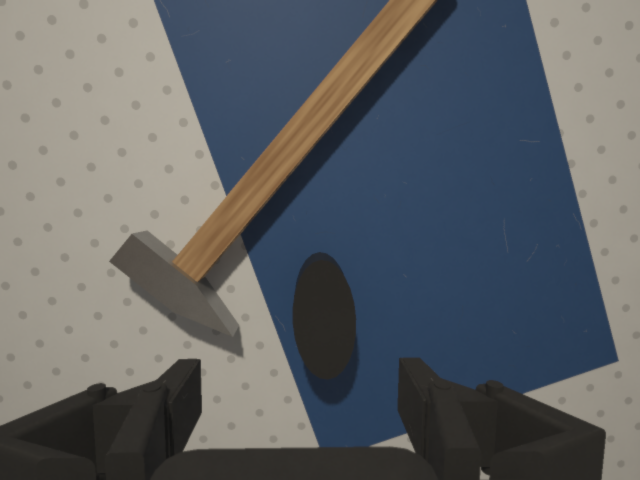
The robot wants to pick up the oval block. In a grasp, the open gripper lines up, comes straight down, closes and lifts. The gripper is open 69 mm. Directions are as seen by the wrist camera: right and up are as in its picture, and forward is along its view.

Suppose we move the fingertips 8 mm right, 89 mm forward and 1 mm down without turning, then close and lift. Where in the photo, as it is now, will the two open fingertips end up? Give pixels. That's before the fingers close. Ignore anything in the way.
[263, 328] and [380, 328]

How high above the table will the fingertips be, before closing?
38 mm

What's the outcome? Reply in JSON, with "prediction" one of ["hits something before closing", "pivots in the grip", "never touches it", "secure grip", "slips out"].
{"prediction": "never touches it"}
